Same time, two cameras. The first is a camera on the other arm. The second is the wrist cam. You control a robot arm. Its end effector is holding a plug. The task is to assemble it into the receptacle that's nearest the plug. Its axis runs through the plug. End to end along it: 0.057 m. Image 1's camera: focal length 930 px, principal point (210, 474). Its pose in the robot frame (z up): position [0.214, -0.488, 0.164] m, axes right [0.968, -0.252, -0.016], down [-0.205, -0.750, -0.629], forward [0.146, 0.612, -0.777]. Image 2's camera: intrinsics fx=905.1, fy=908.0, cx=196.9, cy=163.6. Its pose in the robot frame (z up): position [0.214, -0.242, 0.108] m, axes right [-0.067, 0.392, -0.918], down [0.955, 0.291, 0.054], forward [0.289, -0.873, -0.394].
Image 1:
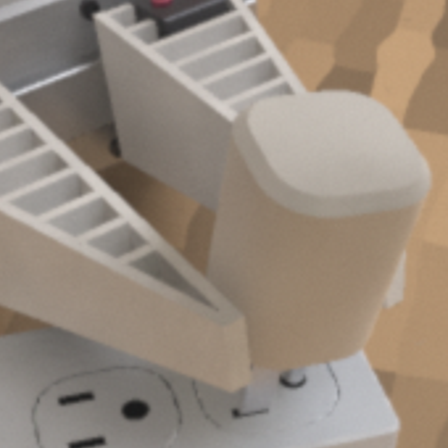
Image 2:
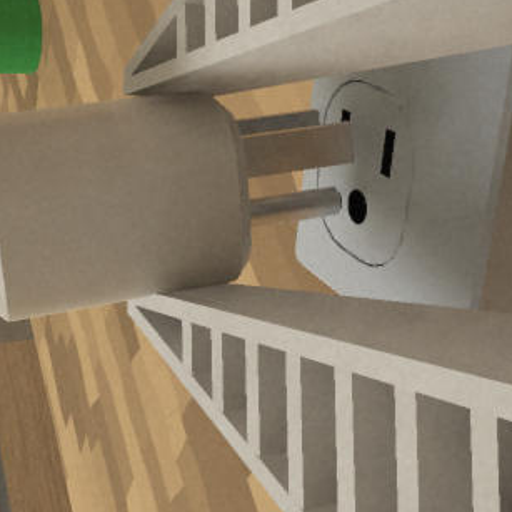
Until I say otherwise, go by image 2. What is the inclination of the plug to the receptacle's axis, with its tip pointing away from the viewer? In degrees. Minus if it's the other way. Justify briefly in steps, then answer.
If it were straight, the plug would be seen about 58° from end-on
It's seen about 67° from end-on
Its rear end leans 67 - 58 = 9° away from the viewer, so its tip points toward the viewer
Answer: -9

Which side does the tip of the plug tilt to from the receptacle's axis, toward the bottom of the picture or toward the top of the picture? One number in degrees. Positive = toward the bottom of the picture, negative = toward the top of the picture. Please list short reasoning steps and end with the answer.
Tip at (336, 165)
50 mm back along its center line: (27, 211)
If it were straight, that would be at (32, 184)
The difference has a component of 26.7 px toward the bottom of the picture
At about 6.91 px/mm, that's 26.7 / 6.91 = 3.9 mm
Its rear end leans asin(3.9 / 50) = 4° that way, so its tip points toward the top of the picture
Answer: -4

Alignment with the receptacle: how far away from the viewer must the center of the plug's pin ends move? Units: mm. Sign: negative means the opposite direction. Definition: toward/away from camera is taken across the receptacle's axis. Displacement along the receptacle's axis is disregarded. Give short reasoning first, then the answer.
Image 2: tip at (336, 165), receptacle at (361, 172)
Image 1: tip at (265, 380), receptacle at (265, 384)
Let g be the gap along the axis, d the offset away from image 2's camera, and s the offset downward in image 2
s ≈ -1.5 mm
In image 2 it looks 4.0 mm out along the axis: 0.83 g + 0.55 d = 4.0
In image 1 it looks 0.6 mm out along the axis: 0.7 g - 0.56 d + 0.44 s = 0.6
Solving: g = 3.5 mm, d = 2.1 mm
Answer: -2.1

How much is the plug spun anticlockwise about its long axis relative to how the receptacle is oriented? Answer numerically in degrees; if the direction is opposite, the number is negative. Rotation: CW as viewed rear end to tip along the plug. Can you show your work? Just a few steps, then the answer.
Across its tip, its midline runs from (333, 115) to (337, 213)
Matched to the receptacle, that would run from (335, 116) to (336, 211)
So it's rolled about 5° anticlockwise
Answer: 5

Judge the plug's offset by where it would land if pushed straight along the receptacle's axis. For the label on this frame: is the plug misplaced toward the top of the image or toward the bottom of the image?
Top

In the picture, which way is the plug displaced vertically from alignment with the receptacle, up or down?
Up
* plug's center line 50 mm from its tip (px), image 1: (324, 179)
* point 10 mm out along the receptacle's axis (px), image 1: (266, 348)
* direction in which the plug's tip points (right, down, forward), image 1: [-0.14, 0.55, 0.82]
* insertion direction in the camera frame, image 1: [0.02, 0.63, 0.78]
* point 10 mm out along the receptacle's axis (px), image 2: (307, 176)
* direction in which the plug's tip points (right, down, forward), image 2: [0.96, -0.14, 0.24]
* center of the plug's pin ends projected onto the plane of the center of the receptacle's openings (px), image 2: (353, 163)
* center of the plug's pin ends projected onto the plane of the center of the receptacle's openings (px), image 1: (265, 392)
